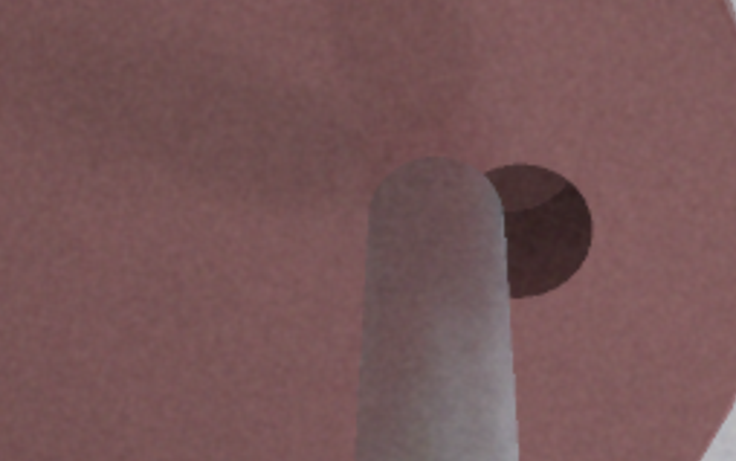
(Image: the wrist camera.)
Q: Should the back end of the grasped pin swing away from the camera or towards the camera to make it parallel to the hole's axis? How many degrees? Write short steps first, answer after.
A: If it were straight, the grasped pin would be seen about 24° from end-on
It's seen about 22° from end-on
Its back end leans 24 - 22 = 2° towards the camera, so its leading end points away from the camera
Answer: 2 degrees away

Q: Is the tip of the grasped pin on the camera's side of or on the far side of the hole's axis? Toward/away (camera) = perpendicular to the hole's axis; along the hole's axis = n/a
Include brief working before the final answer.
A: Leading end at (435, 216), hole at (519, 231)
Gap along the axis ≈ 4.0 mm
Pushed straight in, it lands at (435, 192)
Its miss has a component of 44.8 px towards the camera
Scale that way ≈ 12.96 px/mm
Offset = 44.8 / 12.96 = 3.5 mm
Answer: camera's side

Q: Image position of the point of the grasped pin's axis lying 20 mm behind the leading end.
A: (436, 337)

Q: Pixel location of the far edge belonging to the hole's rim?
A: (523, 297)

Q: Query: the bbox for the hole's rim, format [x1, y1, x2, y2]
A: [445, 164, 592, 298]

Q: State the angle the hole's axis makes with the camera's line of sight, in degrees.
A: 25

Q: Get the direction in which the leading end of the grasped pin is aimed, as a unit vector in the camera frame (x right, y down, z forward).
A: [0.00, -0.41, 0.91]
